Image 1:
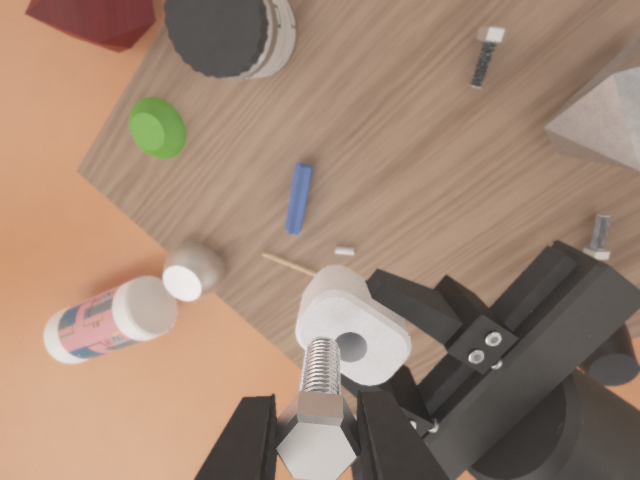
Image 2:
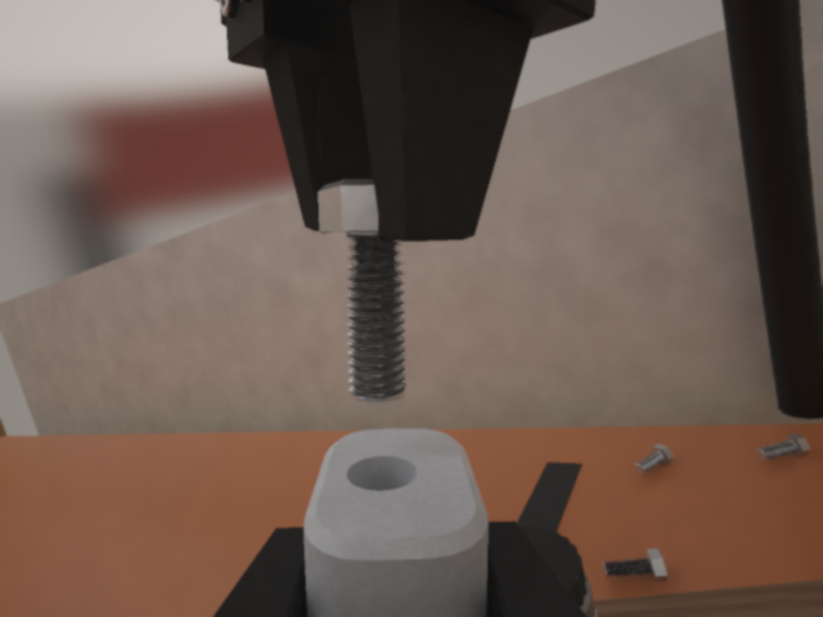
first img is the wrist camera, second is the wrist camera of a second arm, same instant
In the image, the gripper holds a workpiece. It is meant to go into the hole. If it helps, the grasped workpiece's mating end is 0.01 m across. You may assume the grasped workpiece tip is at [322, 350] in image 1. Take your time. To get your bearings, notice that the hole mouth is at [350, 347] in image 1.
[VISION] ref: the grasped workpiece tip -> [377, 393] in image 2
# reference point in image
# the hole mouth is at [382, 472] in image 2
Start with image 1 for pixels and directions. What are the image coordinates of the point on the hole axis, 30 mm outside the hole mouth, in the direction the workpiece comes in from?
[354, 419]
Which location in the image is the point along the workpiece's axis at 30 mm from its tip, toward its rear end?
[317, 433]
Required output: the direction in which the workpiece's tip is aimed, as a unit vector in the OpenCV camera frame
[0.05, -0.27, 0.96]
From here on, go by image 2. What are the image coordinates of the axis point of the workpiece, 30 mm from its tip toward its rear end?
[374, 215]
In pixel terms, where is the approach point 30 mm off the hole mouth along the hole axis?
[379, 277]
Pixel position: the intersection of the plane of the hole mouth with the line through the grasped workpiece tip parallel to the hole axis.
[378, 445]
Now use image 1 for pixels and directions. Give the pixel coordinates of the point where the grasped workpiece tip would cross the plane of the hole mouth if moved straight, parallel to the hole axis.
[324, 333]
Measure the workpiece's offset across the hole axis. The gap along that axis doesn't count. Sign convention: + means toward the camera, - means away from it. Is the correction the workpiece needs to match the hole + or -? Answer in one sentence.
The correction is -.
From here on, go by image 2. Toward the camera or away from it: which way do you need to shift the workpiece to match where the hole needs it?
Toward
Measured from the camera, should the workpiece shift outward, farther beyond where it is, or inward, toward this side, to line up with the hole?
Inward
